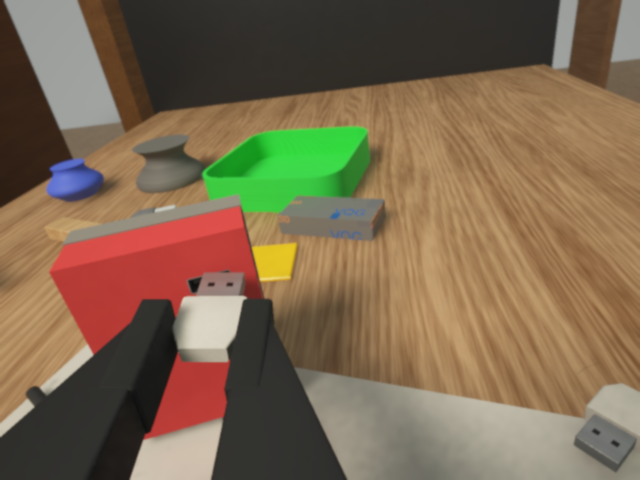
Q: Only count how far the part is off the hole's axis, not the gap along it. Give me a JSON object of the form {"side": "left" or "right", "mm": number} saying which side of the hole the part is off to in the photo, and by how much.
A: {"side": "right", "mm": 4.3}

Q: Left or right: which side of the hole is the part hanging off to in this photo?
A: right

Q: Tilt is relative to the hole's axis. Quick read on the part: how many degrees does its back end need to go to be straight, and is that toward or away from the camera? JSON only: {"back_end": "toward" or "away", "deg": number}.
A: {"back_end": "toward", "deg": 7}

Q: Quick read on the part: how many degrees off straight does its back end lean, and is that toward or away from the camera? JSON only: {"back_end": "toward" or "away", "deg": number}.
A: {"back_end": "away", "deg": 7}

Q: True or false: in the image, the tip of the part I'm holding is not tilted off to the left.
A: True

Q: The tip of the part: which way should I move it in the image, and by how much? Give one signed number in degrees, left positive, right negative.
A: 13°

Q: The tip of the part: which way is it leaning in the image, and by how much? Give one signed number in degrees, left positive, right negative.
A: -13°

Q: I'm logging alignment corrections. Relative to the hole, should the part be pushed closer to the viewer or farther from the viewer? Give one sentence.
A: It should be pushed farther from the viewer.

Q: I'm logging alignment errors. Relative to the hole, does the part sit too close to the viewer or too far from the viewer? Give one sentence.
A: It sits too close to the viewer.

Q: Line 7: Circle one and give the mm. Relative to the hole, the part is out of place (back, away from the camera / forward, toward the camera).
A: Forward, toward the camera, 2.1 mm

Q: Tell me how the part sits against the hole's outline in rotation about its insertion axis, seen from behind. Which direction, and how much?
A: Clockwise, 7 degrees
